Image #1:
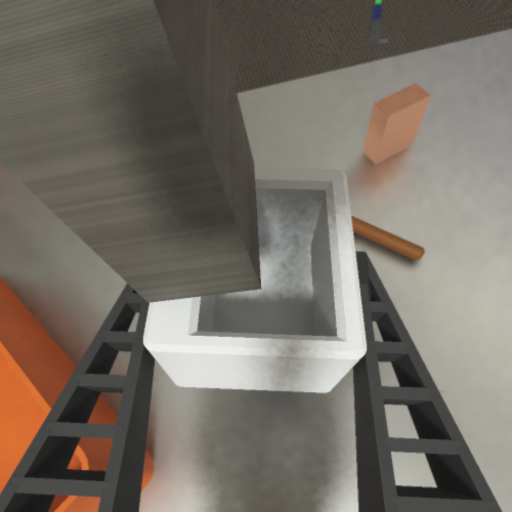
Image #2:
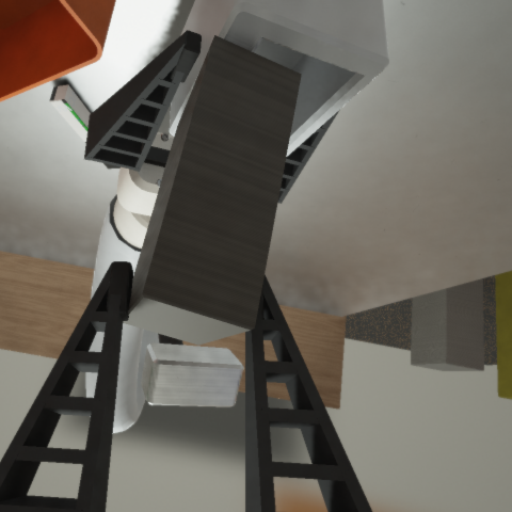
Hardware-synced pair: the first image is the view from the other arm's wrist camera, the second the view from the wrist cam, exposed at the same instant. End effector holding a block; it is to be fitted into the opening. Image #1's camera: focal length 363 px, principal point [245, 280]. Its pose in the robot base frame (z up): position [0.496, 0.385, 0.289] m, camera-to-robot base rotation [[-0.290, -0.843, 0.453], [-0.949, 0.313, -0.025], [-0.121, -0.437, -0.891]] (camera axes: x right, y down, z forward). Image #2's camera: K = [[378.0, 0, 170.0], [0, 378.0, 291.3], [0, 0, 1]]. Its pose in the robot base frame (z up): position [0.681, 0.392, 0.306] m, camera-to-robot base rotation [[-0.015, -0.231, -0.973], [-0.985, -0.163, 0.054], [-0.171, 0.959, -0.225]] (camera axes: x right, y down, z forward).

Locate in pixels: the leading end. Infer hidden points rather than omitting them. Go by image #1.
[206, 228]
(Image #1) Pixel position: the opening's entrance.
[268, 249]
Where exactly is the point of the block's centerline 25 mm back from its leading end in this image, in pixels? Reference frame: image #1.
[173, 165]
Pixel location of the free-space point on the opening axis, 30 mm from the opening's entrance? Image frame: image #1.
[274, 175]
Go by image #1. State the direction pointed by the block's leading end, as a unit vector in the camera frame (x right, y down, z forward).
[0.21, 0.47, 0.86]
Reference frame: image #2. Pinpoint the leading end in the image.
[231, 102]
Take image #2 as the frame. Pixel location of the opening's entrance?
[269, 110]
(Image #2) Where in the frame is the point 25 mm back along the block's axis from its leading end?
[218, 157]
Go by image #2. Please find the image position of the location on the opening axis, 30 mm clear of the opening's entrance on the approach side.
[269, 178]
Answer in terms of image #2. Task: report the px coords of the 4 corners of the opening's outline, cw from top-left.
[263, 43], [356, 77], [273, 156], [200, 137]
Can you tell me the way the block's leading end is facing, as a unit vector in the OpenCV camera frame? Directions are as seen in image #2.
[0.24, -0.93, 0.28]
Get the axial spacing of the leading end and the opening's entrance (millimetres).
4.5
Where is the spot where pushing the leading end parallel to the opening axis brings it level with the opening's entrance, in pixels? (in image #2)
[231, 91]
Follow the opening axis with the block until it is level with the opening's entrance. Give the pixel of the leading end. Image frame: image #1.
[207, 237]
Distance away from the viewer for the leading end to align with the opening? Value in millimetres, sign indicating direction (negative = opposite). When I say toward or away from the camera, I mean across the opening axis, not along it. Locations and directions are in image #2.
12.3
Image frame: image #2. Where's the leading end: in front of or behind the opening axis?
In front
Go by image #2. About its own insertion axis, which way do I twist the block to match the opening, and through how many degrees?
Clockwise, through 4 degrees.
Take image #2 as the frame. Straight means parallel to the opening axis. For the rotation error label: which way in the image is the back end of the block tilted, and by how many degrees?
Left, 10°
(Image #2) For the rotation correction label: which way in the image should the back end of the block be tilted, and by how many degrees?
Right, 10°
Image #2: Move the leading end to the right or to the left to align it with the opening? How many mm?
14.2 mm right
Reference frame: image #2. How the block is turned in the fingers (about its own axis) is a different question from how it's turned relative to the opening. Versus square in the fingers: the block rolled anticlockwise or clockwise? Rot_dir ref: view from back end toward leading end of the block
Clockwise
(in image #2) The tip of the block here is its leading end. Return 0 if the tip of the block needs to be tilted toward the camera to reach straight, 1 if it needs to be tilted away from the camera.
0
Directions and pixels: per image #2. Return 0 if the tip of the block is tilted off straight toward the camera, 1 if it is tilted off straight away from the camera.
1
